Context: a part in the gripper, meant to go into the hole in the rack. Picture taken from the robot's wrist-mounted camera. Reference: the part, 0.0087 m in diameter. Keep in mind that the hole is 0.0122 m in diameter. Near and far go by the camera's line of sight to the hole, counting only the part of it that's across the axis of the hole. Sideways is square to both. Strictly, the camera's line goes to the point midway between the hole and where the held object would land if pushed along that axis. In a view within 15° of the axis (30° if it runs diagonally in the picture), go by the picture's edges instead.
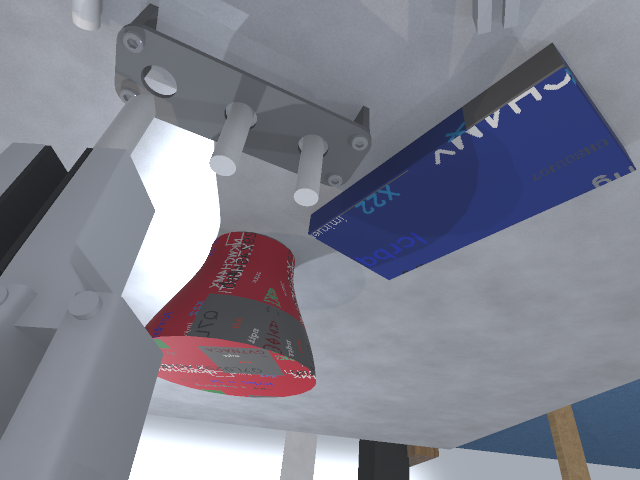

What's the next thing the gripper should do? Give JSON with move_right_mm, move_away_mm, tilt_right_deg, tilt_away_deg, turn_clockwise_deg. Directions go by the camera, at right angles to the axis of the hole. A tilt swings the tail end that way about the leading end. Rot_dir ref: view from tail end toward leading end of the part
{"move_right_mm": -0.2, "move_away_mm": 0.1, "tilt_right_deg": 0, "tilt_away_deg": 0, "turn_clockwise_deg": 0}
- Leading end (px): (150, 95)
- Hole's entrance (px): (159, 82)
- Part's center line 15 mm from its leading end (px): (133, 121)
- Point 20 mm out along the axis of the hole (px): (137, 113)
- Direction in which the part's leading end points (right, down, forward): [0.05, -0.76, 0.65]
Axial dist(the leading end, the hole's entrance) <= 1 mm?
No
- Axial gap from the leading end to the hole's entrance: 9 mm
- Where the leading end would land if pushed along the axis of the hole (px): (159, 82)
